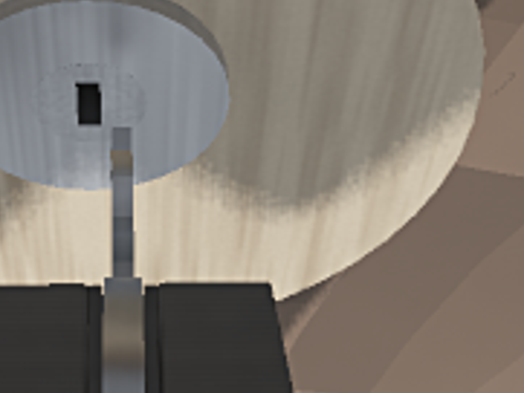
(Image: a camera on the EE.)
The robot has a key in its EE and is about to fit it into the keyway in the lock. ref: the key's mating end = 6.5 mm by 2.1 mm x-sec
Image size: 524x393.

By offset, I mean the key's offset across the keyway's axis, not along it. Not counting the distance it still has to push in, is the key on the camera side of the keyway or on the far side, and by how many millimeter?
On the camera side, 3 mm.
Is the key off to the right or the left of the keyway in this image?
The right
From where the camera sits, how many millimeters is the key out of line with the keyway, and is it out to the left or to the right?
3 mm, to the right
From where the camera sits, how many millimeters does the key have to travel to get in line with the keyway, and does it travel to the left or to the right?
3 mm, to the left
